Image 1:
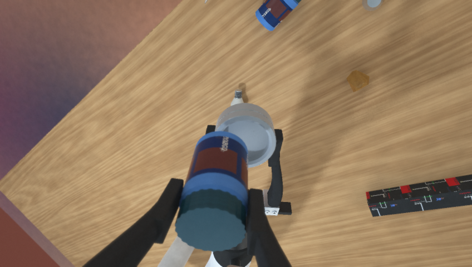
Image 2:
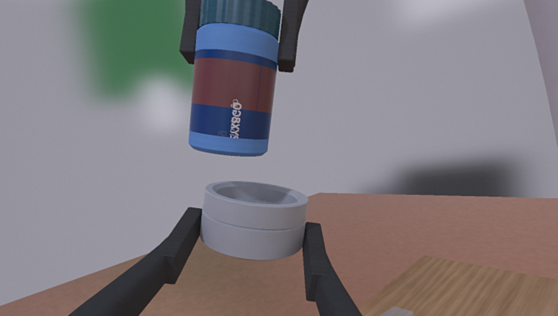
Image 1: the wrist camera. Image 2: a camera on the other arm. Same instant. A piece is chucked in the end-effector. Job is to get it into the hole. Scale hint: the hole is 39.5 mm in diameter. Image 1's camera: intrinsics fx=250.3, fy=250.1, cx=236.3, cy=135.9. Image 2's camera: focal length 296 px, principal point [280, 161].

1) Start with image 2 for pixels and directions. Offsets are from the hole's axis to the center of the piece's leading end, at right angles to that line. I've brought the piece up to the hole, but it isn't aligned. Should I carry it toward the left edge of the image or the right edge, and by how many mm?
The right edge, 16.3 mm

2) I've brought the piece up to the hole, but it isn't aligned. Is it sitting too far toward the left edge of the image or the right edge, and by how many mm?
The left edge, 16.3 mm

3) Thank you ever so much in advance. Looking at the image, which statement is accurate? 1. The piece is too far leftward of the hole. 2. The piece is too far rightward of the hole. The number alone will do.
1

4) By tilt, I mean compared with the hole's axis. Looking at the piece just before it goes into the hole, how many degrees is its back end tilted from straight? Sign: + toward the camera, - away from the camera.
+2.2°

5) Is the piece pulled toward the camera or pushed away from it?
pushed

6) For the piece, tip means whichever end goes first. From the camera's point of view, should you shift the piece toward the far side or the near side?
The near side
